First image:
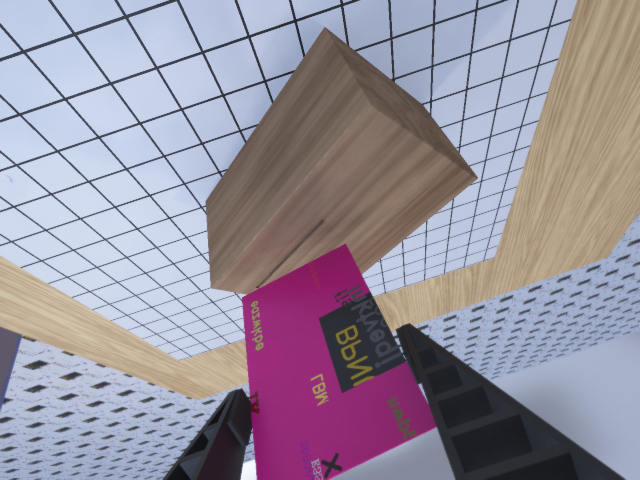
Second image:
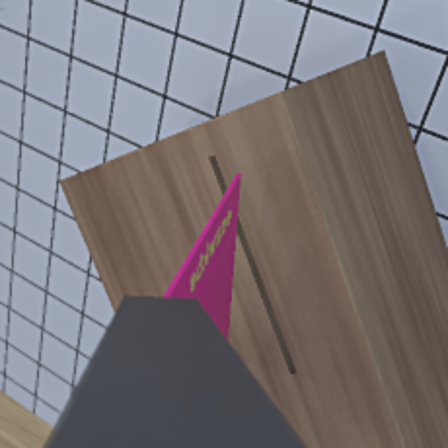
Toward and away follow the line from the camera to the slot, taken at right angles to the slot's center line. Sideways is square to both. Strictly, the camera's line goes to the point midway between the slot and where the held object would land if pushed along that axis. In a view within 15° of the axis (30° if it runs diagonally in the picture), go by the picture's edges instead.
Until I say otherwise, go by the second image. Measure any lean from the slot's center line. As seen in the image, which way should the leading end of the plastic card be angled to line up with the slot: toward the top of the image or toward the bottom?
bottom
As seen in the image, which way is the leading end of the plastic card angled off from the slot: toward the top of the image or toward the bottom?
top
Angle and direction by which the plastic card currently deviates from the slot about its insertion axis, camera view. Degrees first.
31° clockwise
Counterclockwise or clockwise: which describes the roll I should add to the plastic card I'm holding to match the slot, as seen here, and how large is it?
Counterclockwise, 31°.
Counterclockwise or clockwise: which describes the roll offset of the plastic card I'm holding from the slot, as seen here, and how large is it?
Clockwise, 31°.
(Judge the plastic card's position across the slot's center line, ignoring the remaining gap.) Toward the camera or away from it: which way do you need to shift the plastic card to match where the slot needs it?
Toward
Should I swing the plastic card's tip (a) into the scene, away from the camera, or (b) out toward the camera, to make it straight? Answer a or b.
b
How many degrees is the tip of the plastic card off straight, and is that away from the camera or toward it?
5°, away from the camera
